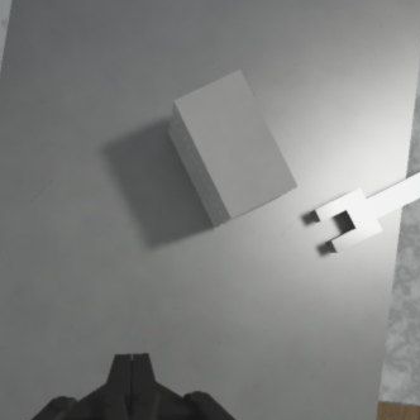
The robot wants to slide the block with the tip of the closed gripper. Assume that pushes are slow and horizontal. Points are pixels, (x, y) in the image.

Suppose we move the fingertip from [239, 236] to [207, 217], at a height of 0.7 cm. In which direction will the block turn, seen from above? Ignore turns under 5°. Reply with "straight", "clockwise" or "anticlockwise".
clockwise
